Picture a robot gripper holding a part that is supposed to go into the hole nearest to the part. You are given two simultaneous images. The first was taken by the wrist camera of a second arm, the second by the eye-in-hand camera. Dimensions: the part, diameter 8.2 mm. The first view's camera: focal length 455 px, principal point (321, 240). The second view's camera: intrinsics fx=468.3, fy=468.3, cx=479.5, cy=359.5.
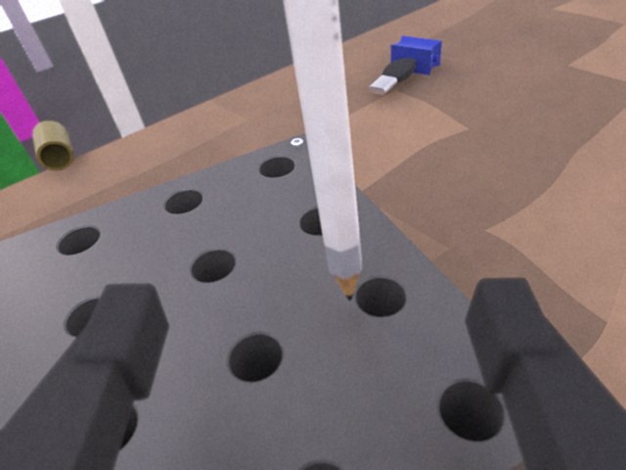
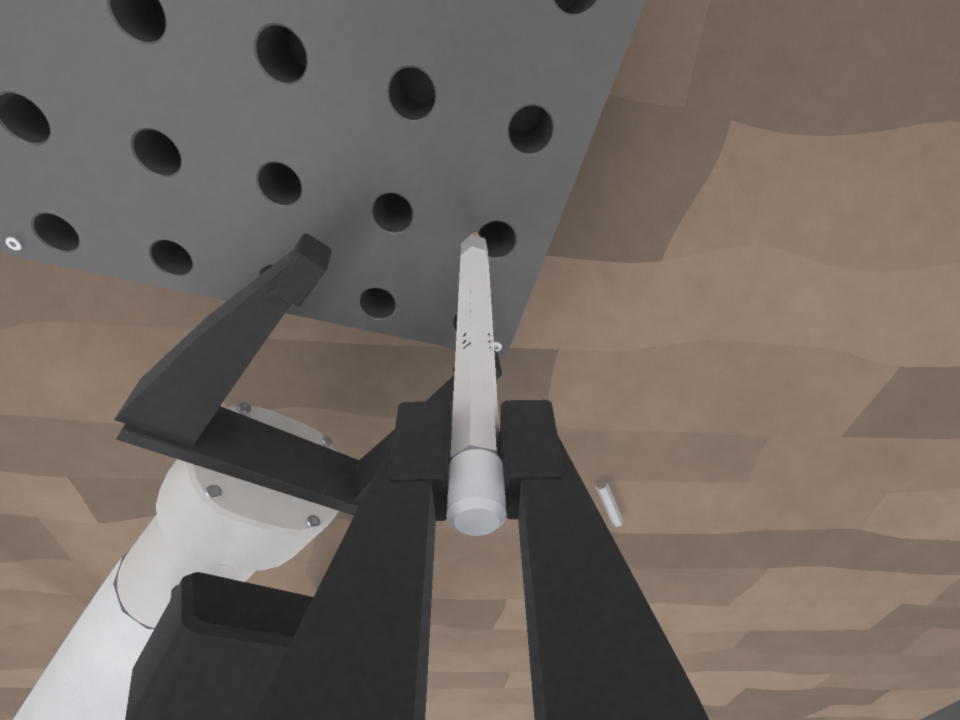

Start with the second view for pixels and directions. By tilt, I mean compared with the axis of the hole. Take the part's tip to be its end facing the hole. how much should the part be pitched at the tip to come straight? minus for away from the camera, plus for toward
+2°

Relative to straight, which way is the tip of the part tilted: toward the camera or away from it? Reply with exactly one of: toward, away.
away

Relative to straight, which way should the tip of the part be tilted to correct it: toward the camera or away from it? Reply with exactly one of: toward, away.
toward

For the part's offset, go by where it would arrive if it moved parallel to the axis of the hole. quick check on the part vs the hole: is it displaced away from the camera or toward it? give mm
toward the camera, 4.0 mm

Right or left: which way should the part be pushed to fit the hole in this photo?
It should be pushed to the right.

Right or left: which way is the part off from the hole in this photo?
It's off to the left.

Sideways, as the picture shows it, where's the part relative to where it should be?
Too far left
